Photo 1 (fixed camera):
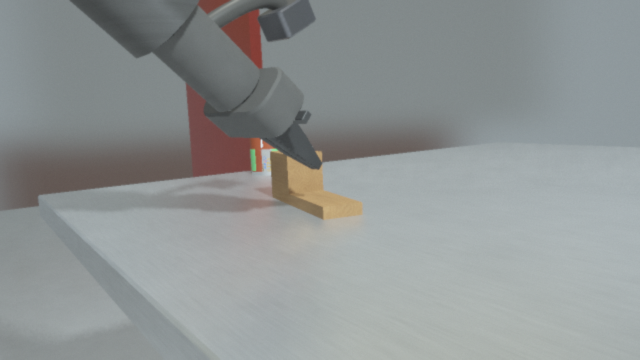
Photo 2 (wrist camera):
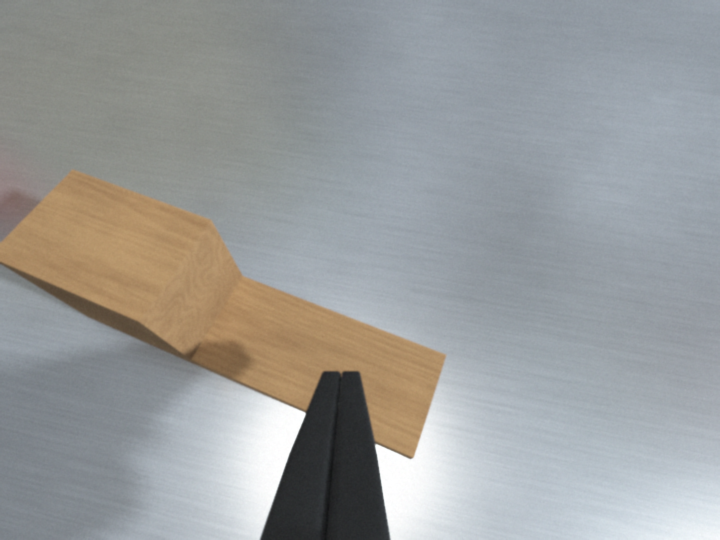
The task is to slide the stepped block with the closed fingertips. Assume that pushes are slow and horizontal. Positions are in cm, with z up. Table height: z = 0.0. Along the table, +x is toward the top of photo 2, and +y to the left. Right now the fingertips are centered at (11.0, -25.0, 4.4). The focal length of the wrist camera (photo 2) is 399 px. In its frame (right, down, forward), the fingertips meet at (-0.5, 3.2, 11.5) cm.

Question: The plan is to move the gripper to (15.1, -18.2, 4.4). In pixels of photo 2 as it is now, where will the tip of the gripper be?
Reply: (142, 254)

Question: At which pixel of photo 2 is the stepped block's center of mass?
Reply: (188, 297)

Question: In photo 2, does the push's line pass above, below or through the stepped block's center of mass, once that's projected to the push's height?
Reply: Through it

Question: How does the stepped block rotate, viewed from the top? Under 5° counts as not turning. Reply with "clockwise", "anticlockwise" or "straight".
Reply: straight

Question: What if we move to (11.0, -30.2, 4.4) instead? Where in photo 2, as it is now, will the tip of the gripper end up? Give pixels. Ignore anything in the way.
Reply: (521, 379)

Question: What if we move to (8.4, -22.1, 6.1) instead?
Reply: (203, 479)
